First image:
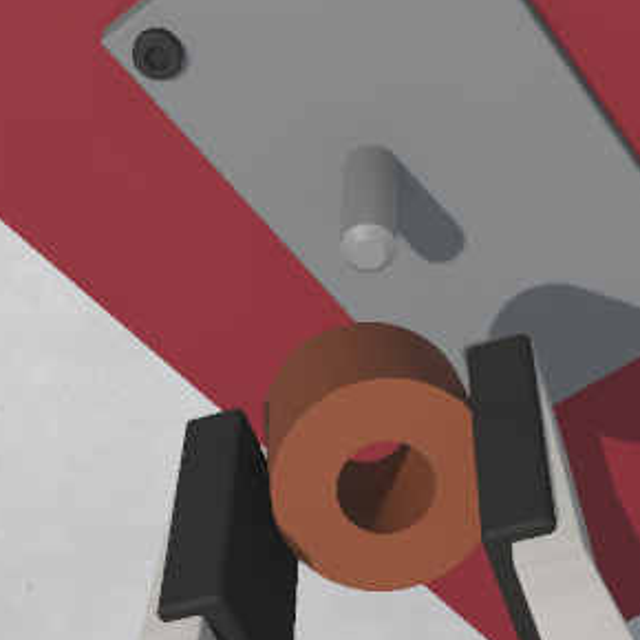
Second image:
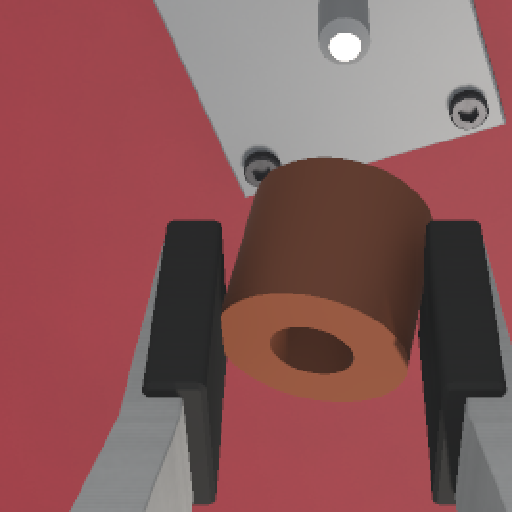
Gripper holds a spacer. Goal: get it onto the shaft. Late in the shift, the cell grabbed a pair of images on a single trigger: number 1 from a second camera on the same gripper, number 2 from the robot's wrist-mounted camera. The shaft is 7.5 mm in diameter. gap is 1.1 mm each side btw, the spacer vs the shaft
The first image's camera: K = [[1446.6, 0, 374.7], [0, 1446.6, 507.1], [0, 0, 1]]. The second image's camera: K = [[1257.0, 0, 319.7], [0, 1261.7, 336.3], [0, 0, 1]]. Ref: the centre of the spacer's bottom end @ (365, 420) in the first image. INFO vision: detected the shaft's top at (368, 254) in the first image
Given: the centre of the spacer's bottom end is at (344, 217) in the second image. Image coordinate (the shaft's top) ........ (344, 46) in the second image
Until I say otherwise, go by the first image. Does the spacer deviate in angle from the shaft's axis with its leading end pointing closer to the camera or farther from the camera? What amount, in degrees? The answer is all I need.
farther, 19 degrees
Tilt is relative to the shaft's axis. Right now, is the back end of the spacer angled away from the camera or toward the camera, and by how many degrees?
Toward the camera, 19 degrees
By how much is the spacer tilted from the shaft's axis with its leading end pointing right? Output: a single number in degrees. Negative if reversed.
-6
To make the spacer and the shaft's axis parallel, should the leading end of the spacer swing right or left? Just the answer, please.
right
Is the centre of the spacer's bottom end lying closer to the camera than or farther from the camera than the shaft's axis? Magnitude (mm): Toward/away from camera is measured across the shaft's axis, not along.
closer, 2 mm
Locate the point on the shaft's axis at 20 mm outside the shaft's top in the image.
(367, 344)
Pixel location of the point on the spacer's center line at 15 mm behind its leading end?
(381, 470)
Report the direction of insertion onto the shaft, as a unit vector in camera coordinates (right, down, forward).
[0.00, -0.67, 0.75]
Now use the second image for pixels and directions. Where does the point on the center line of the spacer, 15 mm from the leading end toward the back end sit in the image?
(319, 318)
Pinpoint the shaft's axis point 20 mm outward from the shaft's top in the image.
(347, 122)
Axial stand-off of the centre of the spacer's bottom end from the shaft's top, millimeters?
38 mm
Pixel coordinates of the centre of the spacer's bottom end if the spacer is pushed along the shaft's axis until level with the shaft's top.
(340, 61)
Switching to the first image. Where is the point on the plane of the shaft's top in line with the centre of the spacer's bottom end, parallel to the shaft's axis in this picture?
(367, 238)
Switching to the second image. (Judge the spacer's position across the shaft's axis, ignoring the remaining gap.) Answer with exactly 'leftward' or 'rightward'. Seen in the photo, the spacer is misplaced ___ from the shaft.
leftward
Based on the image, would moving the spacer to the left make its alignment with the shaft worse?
Yes
